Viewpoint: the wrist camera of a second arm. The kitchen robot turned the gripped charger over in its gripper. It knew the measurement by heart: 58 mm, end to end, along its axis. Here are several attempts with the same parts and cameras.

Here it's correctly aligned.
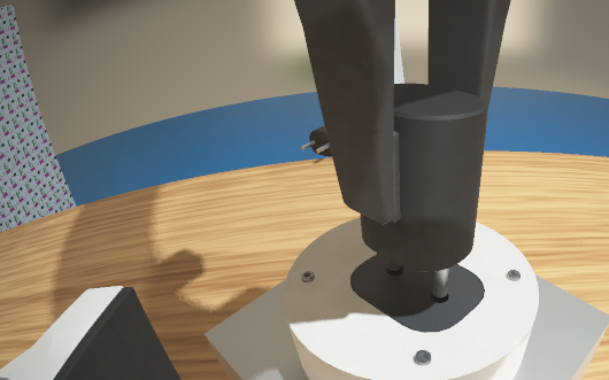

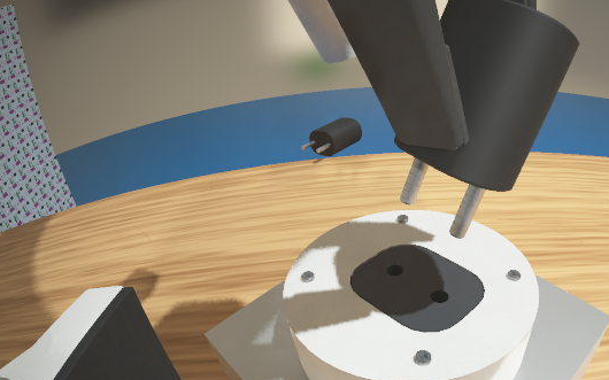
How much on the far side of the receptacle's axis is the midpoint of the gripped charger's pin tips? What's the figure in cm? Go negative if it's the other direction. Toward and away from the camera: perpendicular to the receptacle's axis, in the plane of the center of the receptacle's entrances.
-0.37
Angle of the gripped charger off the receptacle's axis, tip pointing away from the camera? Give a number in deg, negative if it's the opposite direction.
-12
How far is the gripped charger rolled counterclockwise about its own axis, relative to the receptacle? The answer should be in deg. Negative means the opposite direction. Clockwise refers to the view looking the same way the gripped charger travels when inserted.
-3
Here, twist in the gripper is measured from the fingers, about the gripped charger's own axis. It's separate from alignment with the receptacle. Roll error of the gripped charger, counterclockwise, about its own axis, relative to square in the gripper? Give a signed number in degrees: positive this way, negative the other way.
-18
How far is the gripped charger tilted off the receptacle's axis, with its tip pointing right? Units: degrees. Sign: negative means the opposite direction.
-19
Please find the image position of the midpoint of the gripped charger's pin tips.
[430, 218]
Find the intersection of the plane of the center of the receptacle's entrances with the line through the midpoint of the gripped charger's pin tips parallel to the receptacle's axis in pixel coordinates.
[427, 290]
